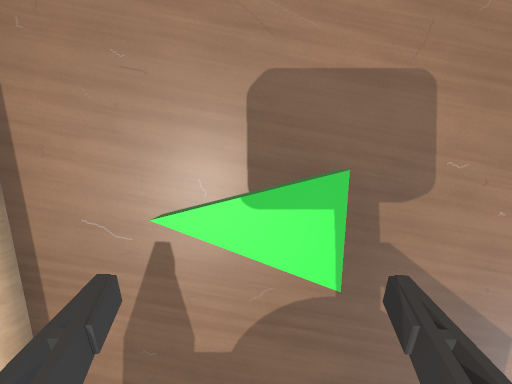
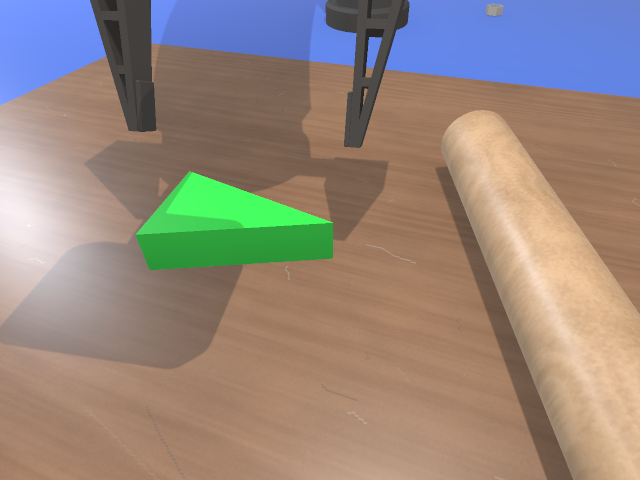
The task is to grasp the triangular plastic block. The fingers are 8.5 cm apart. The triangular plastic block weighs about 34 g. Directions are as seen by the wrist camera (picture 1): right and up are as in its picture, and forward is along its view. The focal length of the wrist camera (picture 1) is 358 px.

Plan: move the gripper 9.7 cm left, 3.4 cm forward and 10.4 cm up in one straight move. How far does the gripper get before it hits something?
About 8.8 cm

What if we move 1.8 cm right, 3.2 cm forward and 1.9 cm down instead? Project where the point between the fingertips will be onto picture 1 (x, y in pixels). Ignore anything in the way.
[296, 312]
